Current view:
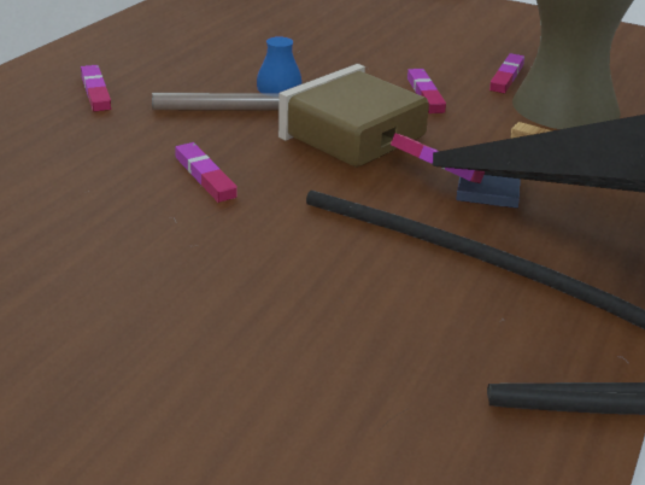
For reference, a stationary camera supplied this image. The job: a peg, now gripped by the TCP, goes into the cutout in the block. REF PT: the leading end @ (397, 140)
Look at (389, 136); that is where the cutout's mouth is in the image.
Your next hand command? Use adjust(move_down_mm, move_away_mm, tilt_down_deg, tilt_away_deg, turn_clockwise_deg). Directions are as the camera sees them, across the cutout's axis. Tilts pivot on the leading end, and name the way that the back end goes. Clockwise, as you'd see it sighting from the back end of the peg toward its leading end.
adjust(0.2, 3.7, 0, 0, -30)
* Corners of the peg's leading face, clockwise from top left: (394, 134), (403, 137), (400, 146), (390, 143)
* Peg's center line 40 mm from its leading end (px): (461, 169)
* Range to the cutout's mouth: 49.2 cm
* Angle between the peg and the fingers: 22 degrees
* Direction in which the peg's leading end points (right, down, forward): [-0.76, -0.31, 0.57]
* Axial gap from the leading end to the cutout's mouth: 8 mm
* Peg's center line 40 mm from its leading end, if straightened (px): (461, 169)
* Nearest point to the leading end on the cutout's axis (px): (401, 142)
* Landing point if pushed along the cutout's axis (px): (385, 134)
